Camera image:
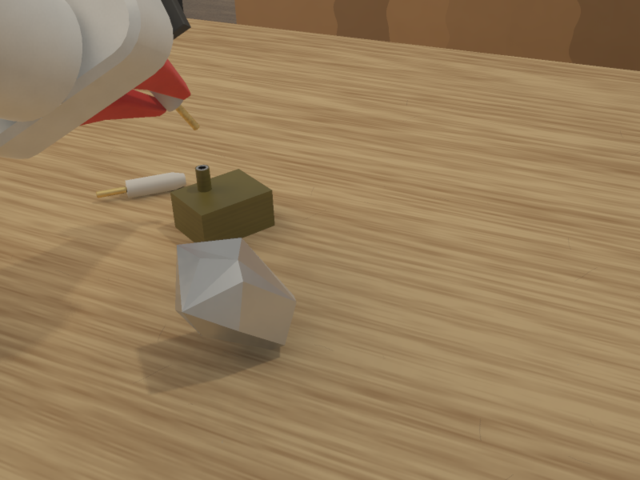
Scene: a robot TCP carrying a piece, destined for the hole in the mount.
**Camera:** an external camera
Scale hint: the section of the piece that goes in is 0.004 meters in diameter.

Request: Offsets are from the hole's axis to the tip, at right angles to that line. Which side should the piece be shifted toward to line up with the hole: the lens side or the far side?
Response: the lens side

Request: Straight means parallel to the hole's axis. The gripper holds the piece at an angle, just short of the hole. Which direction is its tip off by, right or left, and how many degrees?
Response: Right, 33 degrees
